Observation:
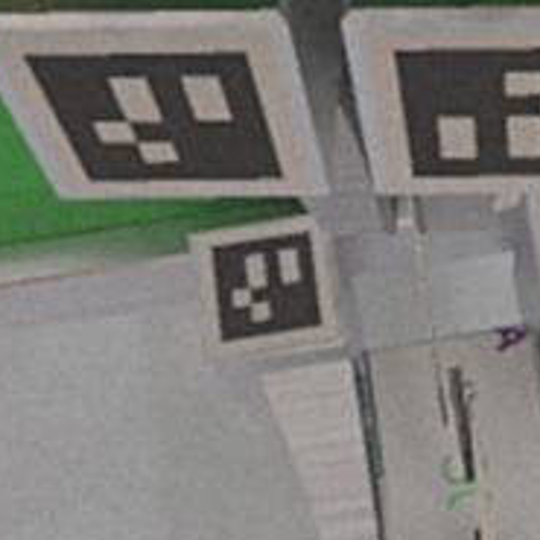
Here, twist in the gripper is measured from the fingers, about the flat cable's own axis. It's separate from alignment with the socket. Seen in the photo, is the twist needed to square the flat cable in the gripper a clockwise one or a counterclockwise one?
It's a clockwise twist.

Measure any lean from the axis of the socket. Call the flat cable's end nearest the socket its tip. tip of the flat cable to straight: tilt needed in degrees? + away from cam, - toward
+7°

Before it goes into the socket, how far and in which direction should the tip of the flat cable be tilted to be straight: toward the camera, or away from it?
7° away from the camera

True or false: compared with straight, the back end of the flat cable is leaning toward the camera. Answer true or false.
false

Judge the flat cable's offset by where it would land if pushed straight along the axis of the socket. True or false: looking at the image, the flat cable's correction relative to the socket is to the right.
True

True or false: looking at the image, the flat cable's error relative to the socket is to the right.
False

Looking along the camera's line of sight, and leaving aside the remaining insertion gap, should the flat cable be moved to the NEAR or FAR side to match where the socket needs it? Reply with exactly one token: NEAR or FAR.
NEAR
